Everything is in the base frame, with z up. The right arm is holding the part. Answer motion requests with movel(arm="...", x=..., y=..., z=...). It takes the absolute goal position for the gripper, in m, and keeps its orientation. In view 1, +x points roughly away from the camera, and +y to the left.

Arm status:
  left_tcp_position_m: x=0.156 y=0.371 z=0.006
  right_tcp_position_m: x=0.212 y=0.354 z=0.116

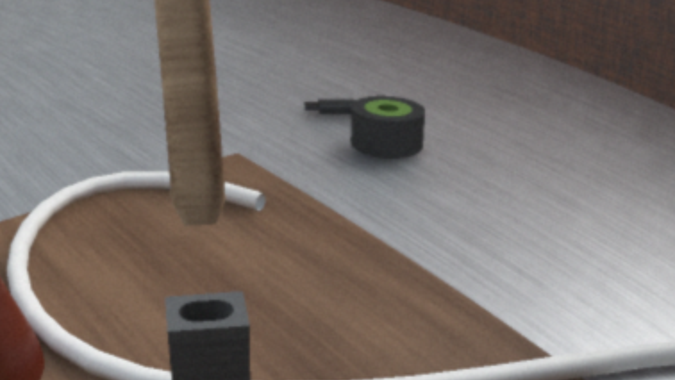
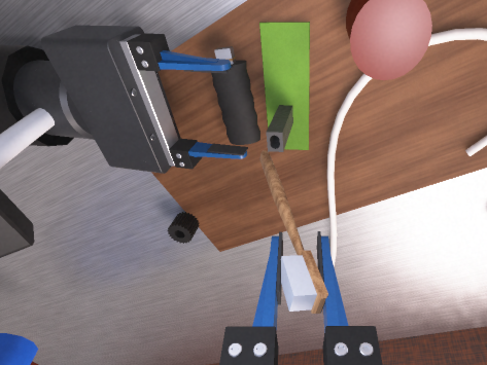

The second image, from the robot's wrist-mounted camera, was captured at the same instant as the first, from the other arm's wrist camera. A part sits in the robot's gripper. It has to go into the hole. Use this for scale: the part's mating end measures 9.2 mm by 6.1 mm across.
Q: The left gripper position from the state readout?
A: x=0.156 y=0.371 z=0.006
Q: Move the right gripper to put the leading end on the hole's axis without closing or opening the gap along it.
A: movel(arm="right", x=0.216, y=0.354, z=0.116)
